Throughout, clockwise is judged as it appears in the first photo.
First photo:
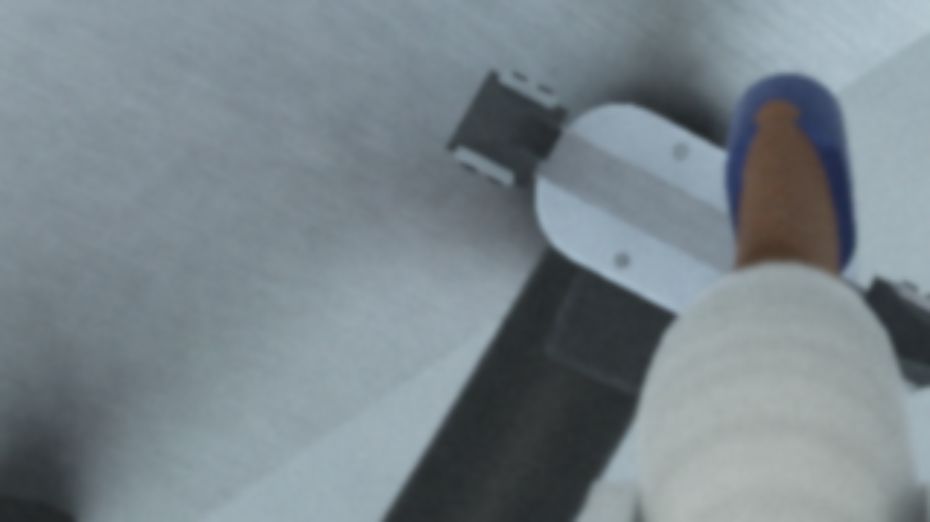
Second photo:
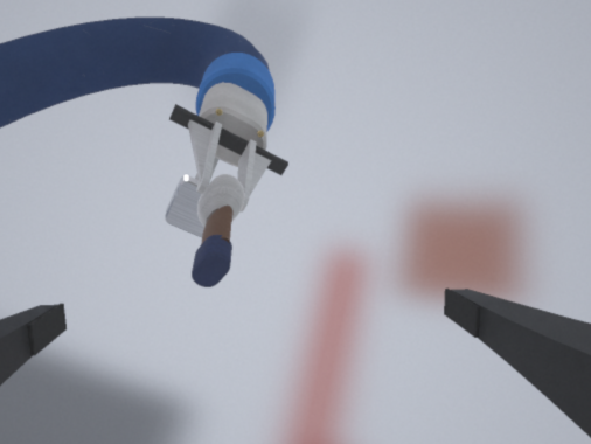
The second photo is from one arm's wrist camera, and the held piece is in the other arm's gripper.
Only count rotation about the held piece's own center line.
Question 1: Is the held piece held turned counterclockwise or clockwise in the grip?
counterclockwise
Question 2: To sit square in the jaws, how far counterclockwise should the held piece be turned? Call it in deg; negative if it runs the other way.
-9
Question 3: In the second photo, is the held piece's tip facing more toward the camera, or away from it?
toward
